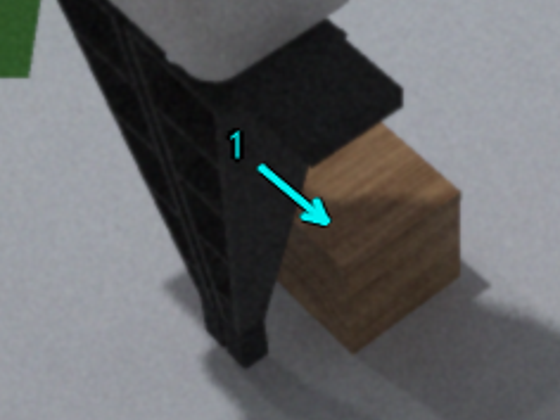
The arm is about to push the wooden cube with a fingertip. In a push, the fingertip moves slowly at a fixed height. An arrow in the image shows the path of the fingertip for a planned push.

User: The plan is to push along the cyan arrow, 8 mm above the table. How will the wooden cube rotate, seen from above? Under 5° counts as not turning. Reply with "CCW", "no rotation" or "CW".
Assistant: no rotation
